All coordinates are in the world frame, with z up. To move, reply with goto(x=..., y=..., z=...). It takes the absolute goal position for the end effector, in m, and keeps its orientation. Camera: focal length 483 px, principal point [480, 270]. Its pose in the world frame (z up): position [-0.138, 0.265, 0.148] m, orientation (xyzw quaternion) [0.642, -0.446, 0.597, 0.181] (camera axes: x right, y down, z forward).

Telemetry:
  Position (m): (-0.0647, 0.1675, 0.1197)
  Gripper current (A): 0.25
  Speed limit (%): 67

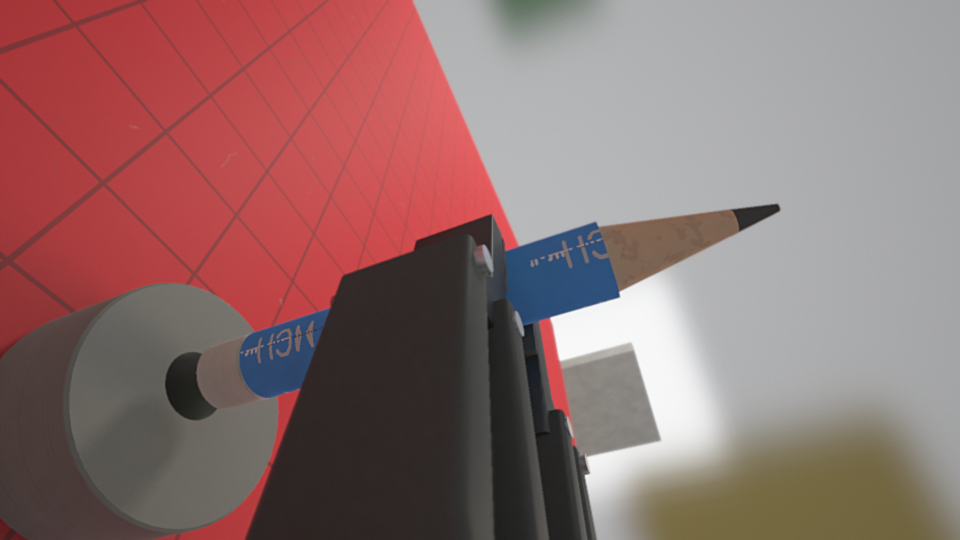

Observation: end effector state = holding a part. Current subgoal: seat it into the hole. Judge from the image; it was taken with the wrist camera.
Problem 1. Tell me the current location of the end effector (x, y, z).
(-0.0647, 0.1675, 0.1197)
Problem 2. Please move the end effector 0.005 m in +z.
goto(x=-0.0647, y=0.1675, z=0.1247)
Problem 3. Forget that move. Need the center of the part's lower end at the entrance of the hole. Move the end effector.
goto(x=-0.0644, y=0.1670, z=0.1099)
